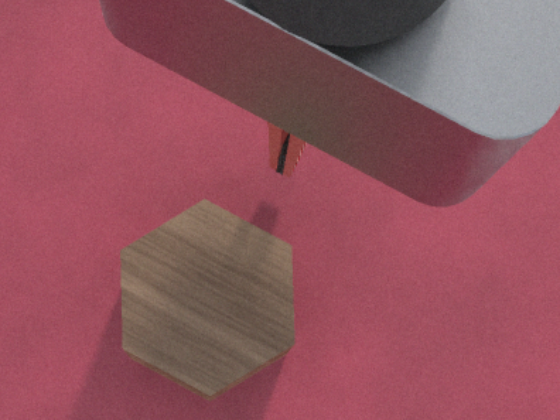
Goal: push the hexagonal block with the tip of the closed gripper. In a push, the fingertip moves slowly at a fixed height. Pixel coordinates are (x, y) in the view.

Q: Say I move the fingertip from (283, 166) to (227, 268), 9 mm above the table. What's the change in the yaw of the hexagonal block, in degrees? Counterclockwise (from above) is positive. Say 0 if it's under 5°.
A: 0
